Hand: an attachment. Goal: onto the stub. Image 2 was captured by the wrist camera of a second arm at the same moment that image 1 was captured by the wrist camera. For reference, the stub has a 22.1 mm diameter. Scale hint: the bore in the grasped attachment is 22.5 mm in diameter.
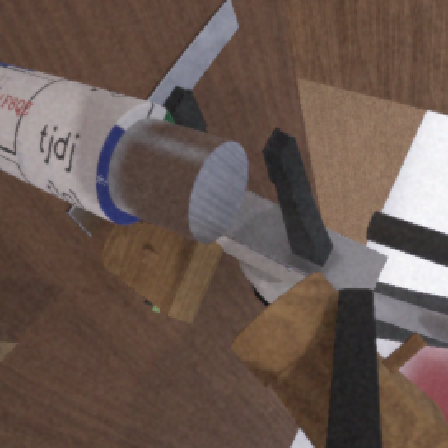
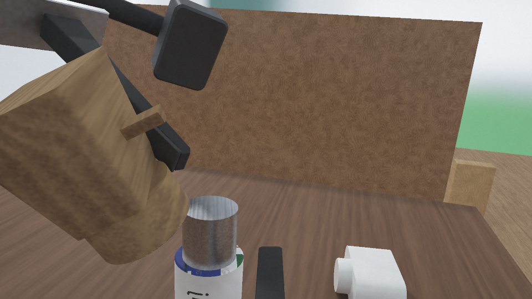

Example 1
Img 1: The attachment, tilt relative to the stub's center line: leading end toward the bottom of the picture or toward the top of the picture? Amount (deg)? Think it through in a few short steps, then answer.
Leading end at (275, 309)
30 mm back along its center line: (354, 399)
If it were straight, that would be at (387, 351)
The difference has a component of 58.3 px toward the bottom of the picture
At about 4.04 px/mm, that's 58.3 / 4.04 = 14.4 mm
Its tail end leans asin(14.4 / 30) = 29° that way, so its leading end points toward the top of the picture
So: up, 29°

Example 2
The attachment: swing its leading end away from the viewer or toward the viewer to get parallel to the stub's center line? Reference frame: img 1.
away

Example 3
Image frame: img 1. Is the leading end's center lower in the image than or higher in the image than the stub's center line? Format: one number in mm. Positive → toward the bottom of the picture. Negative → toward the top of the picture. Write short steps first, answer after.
Leading end at (275, 309), stub at (220, 193)
Gap along the axis ≈ 9.3 mm
Pushed straight on, it lands at (243, 296)
Its miss has a component of 87.0 px toward the bottom of the picture
Scale that way ≈ 4.33 px/mm
Offset = 87.0 / 4.33 = 20.1 mm
So: 20.1

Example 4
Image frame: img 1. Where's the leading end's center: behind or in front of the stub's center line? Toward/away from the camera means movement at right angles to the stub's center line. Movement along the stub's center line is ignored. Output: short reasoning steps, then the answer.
Img 1: leading end at (275, 309), stub at (220, 193)
Img 2: leading end at (146, 225), stub at (210, 207)
Let g be the gap along the axis, d the offset away from img 1's camera, and s the offset downward in img 1
s ≈ 20.1 mm
In img 1 it looks 21.9 mm out along the axis: 0.88 g + 0.48 d - 0.05 s = 21.9
In img 2 it looks -5.5 mm out along the axis: 0.9 g - 0.44 d - 0.01 s = -5.5
Solving: g = 9.2 mm, d = 30.9 mm
So: behind
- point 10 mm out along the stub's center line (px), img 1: (262, 207)
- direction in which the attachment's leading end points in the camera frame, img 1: [-0.66, -0.72, 0.19]
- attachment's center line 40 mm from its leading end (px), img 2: (61, 116)
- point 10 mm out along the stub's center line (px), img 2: (211, 183)
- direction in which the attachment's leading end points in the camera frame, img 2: [0.40, 0.79, 0.47]
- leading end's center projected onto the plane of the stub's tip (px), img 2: (147, 252)
